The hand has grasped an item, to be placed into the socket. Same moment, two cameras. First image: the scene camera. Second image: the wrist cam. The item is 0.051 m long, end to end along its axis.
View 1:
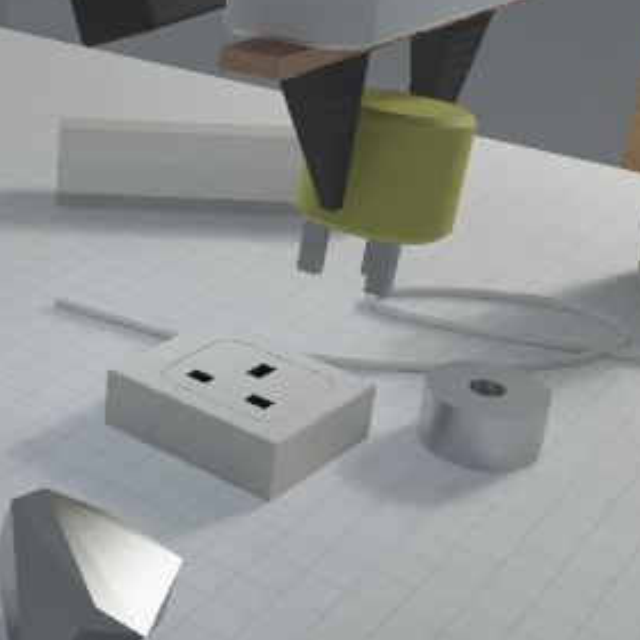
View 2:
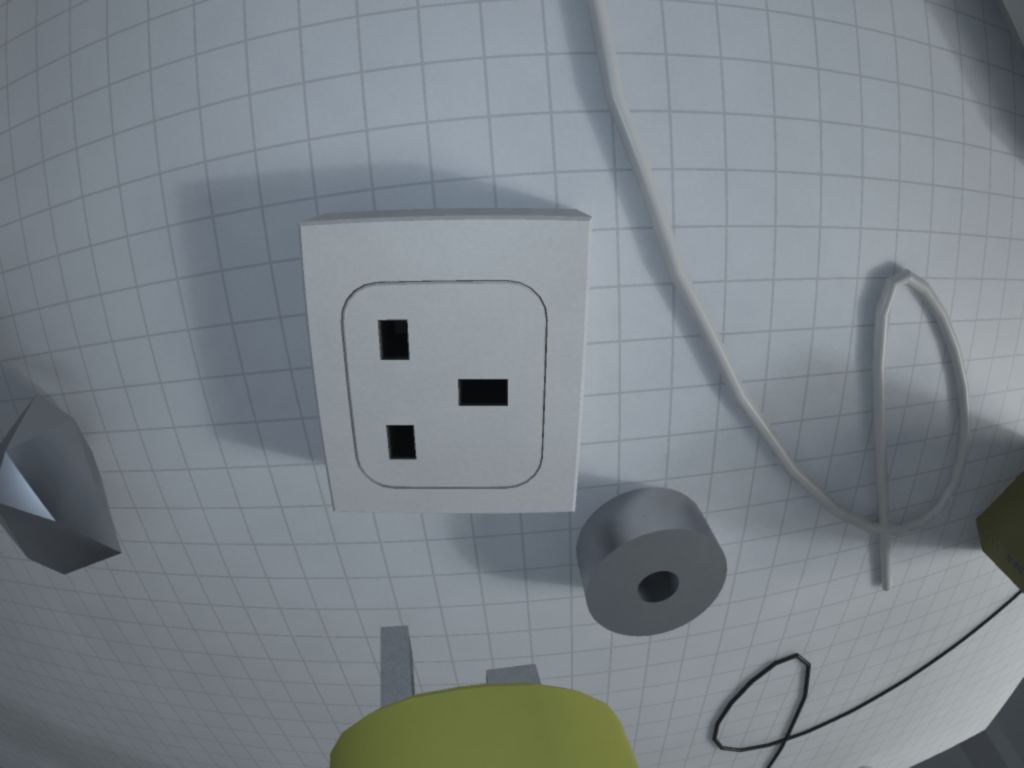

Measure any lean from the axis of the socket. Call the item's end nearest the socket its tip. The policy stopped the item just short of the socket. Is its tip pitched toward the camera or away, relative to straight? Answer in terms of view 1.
Its tip is pitched toward the camera.
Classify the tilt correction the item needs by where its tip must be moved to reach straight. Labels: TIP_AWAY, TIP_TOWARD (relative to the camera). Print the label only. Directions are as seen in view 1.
TIP_AWAY
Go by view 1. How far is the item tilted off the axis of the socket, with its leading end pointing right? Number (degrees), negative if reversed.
-3.7
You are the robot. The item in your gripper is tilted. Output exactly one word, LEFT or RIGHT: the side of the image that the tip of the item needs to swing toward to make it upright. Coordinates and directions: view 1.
RIGHT
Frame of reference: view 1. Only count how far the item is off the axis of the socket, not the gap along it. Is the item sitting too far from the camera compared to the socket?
No
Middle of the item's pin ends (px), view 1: (359, 278)
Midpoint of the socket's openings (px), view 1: (247, 378)
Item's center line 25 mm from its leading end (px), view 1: (376, 194)
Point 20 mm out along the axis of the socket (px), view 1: (253, 321)
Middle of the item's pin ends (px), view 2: (464, 677)
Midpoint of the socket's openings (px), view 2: (445, 392)
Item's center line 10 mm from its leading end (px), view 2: (471, 727)
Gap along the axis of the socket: 43.5 mm
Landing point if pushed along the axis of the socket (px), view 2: (469, 521)
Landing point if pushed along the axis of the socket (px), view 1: (340, 410)
